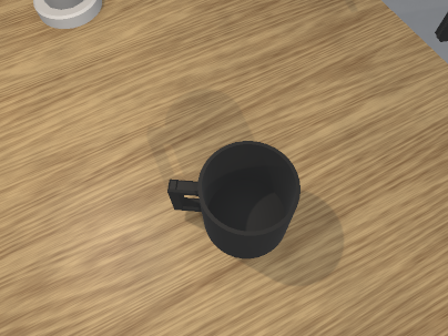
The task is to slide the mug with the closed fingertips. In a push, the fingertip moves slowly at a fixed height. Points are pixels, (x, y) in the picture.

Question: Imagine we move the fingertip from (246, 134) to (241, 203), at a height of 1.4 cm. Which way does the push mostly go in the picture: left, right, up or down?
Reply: down

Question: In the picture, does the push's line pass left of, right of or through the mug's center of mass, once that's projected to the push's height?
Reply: Through it

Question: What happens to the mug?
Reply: It slides along with almost no turn.
